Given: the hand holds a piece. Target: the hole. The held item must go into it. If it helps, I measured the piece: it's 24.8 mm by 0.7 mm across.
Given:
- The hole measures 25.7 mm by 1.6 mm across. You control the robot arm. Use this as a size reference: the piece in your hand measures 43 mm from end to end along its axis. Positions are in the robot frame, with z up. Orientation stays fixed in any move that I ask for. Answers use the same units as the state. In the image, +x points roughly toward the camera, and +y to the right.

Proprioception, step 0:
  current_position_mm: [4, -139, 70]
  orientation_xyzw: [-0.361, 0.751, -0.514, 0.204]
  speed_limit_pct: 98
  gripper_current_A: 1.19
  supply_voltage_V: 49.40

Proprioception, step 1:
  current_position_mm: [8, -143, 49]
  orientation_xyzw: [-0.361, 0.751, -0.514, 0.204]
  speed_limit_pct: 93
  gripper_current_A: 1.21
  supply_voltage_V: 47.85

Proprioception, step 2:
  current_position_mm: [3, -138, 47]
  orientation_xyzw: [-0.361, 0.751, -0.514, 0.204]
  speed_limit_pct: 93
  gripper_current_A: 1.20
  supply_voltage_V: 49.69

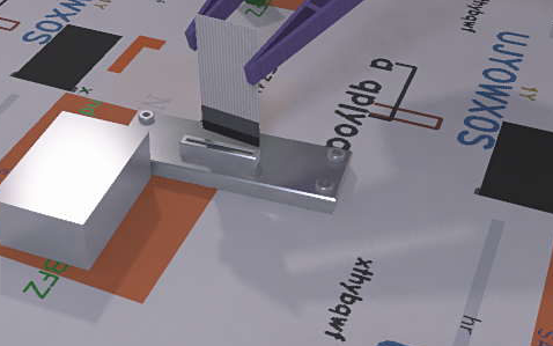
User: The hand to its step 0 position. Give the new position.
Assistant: [4, -139, 70]

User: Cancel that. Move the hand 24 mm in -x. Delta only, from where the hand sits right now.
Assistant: [-24, 0, 0]
